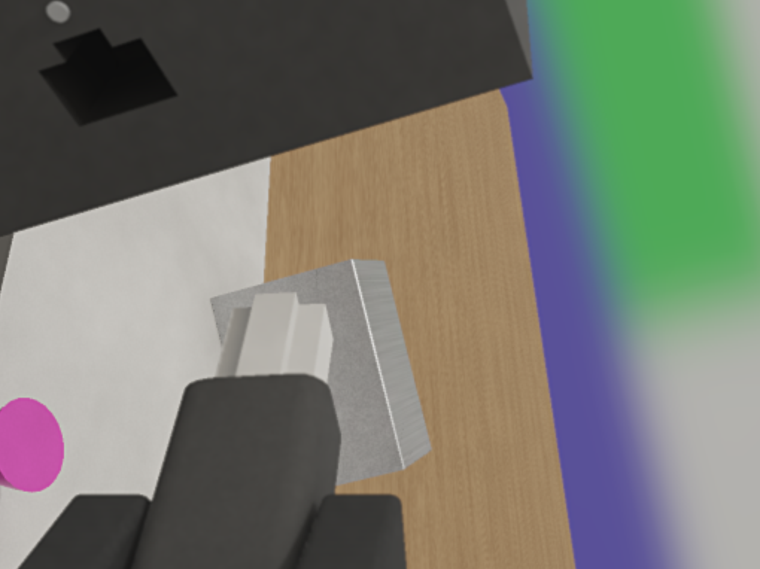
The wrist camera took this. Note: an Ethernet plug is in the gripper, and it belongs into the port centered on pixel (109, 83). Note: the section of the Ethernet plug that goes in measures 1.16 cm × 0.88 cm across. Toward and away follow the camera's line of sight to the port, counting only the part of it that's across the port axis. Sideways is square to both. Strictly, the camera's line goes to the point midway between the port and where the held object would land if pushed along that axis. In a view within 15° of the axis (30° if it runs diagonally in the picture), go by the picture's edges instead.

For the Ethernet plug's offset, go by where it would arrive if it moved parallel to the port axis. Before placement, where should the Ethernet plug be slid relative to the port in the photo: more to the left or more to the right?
It should be slid more to the left.

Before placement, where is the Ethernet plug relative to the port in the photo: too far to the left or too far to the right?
It's too far to the right.

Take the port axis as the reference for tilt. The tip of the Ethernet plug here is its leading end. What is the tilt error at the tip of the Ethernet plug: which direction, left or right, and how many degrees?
Left, 2°

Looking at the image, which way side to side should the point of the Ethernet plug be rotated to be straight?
Right

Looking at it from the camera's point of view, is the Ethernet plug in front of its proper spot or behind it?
behind

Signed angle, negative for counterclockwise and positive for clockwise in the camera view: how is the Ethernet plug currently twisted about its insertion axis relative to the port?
17°

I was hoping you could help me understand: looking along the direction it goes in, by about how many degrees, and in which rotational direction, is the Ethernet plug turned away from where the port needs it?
17° clockwise

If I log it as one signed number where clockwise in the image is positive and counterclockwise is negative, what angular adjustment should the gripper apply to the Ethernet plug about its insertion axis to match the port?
-17°
